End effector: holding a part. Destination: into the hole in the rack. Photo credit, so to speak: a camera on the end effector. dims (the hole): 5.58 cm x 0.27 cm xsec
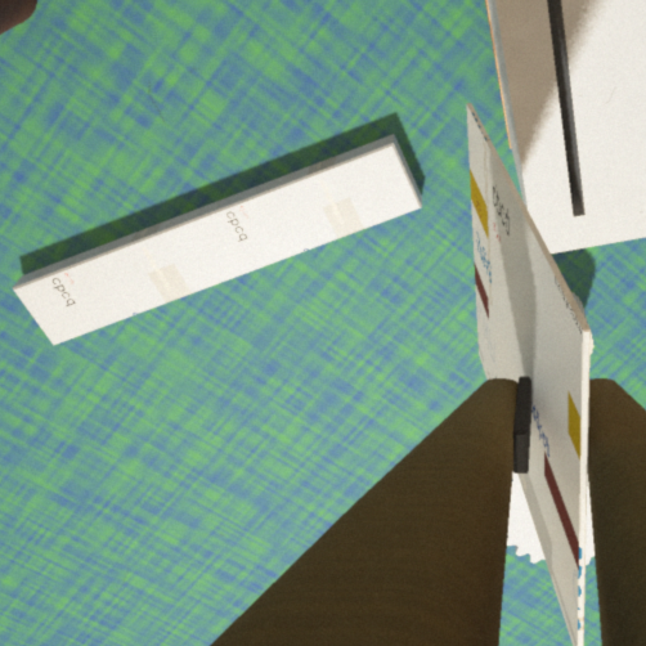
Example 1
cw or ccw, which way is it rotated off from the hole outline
cw

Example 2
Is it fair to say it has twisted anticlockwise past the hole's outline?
No

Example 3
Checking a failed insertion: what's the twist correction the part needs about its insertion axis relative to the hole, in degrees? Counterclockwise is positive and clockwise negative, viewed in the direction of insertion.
8°

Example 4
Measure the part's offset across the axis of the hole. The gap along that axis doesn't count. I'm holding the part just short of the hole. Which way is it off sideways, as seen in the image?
Left.

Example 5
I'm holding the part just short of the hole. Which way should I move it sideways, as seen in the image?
Right.

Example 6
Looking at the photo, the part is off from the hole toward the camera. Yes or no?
No

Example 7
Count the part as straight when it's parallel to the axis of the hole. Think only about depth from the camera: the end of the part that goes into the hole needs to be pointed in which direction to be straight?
Toward the camera

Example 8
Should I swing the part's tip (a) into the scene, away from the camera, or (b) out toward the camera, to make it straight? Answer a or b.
b

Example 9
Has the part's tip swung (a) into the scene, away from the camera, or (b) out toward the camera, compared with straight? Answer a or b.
a

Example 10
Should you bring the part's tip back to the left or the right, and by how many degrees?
The right, 7°

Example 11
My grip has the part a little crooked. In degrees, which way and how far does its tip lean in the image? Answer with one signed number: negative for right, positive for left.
7°

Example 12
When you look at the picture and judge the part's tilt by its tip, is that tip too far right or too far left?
The tip is too far left.
